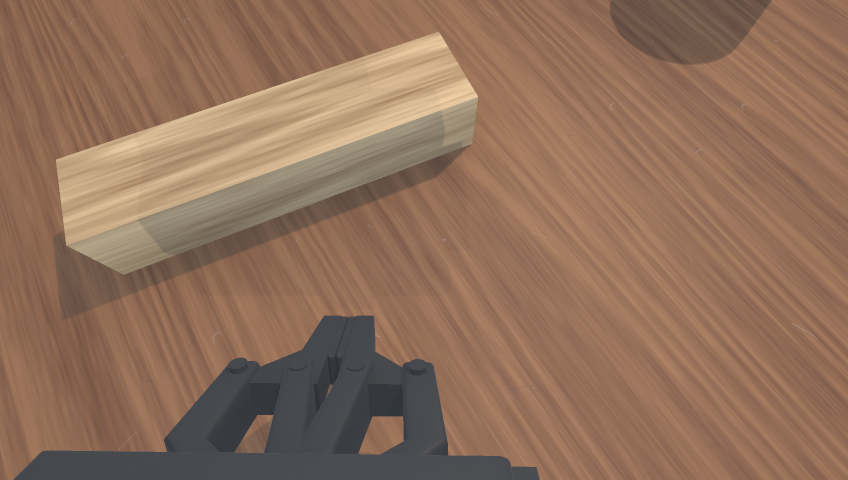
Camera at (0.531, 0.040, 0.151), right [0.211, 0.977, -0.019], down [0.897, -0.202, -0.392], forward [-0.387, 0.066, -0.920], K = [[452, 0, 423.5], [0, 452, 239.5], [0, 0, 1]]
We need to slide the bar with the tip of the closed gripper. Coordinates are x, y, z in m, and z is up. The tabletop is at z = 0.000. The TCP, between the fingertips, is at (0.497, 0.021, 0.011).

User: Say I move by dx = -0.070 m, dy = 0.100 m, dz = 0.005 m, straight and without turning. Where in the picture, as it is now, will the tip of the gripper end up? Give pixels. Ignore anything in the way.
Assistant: (584, 87)

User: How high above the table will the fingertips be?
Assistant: 0.016 m

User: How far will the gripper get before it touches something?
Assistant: All the way
